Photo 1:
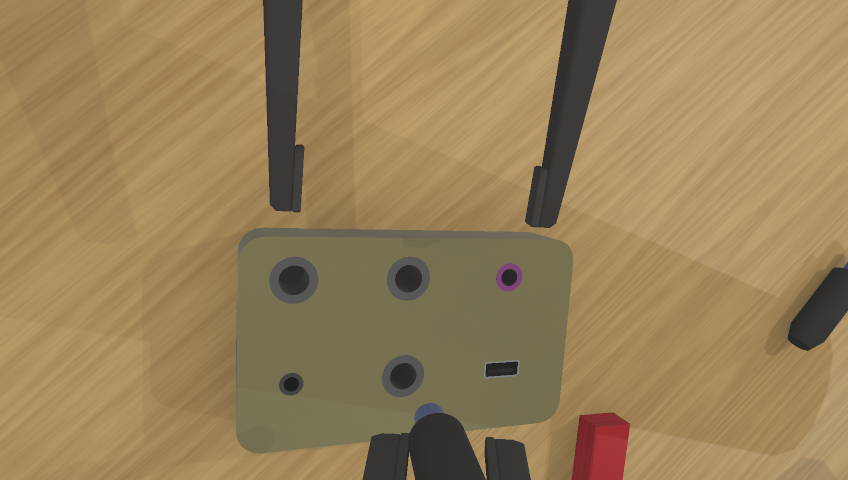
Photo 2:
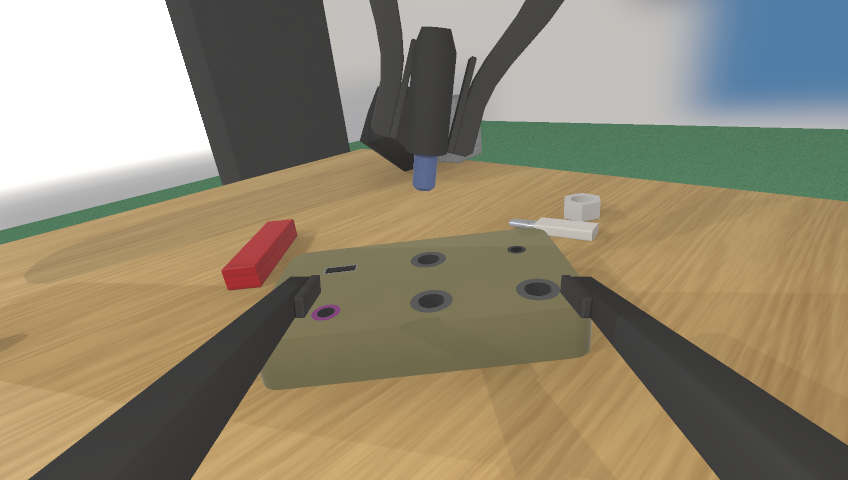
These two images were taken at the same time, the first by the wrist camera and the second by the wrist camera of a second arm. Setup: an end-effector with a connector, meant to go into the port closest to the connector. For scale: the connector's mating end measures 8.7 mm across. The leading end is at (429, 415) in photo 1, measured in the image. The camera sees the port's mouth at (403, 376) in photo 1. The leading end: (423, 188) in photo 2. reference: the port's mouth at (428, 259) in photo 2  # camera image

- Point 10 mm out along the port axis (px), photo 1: (412, 388)
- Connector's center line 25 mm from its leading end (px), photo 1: (444, 463)
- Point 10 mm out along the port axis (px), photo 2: (425, 236)
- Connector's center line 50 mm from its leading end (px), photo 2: (435, 42)
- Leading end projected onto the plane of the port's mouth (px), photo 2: (431, 259)
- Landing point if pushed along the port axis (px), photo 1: (399, 375)
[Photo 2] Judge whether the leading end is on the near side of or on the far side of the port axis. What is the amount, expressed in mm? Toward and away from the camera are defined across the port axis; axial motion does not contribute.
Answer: Near side, 0.3 mm
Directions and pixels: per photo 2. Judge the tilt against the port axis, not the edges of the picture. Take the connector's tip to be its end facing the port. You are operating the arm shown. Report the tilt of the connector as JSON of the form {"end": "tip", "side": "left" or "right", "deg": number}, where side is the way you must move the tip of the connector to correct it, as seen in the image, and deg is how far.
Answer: {"end": "tip", "side": "right", "deg": 11}
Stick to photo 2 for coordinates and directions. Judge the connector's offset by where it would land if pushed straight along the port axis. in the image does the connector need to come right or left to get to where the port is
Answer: left
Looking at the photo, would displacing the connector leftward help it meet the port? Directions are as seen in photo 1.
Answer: No
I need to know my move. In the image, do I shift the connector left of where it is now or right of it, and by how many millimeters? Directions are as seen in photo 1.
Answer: Right of it, 1.4 mm
